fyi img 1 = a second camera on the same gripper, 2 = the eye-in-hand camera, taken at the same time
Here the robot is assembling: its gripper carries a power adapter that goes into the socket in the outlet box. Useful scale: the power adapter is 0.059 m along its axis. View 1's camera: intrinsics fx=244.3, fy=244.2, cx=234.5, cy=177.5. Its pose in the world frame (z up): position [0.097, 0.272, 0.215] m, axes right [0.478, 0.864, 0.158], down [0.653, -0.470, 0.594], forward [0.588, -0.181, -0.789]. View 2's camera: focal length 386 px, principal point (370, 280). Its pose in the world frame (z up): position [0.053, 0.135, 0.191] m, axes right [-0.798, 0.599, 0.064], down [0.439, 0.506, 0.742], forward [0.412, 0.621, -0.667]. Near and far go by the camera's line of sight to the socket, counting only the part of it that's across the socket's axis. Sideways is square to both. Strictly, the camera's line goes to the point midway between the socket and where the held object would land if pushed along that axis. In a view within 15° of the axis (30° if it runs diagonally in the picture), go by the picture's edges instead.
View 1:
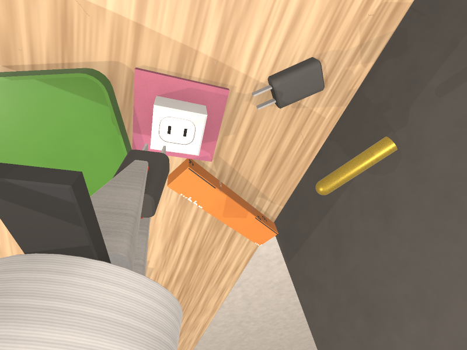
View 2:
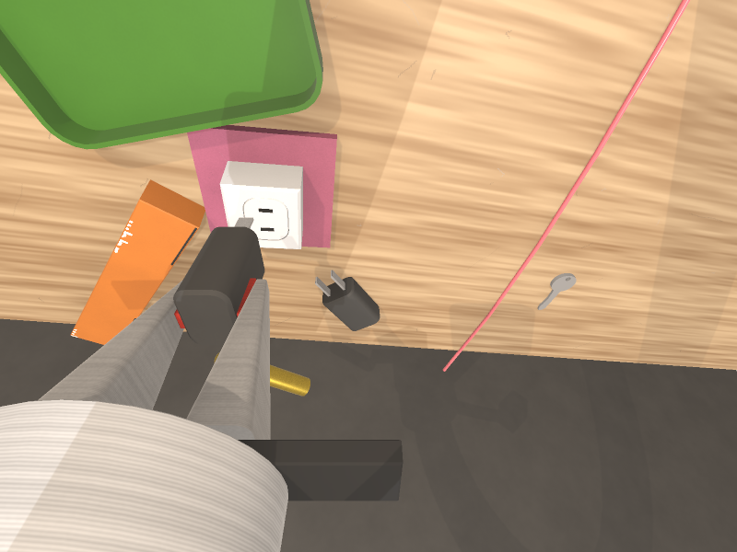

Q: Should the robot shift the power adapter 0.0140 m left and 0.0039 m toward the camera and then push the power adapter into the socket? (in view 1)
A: Not yet. That move goes the wrong way. Tilt the power adapter's tail end 8.1° right and 4.8° toward the camera, pivoting on its tip. Twist it 6.9° clockwise, as seen from its tail end. Move the power adapter 0.0140 m right and 0.0039 m toward the camera. Then guide it straight in.
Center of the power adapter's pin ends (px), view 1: (156, 148)
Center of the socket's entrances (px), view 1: (177, 131)
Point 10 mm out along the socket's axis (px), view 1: (177, 137)
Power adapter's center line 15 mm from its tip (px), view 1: (150, 159)
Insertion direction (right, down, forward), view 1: [-0.16, -0.59, 0.79]
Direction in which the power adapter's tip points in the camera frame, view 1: [0.00, -0.64, 0.77]
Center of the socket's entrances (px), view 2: (266, 220)
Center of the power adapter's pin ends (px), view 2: (249, 230)
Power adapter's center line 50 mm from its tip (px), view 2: (215, 304)
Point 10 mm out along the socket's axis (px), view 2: (264, 232)
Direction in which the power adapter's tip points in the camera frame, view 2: [0.00, -0.64, 0.77]
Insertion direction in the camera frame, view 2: [-0.06, -0.74, 0.67]
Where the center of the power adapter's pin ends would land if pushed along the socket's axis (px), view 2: (256, 197)
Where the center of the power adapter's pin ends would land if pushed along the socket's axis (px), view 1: (159, 132)
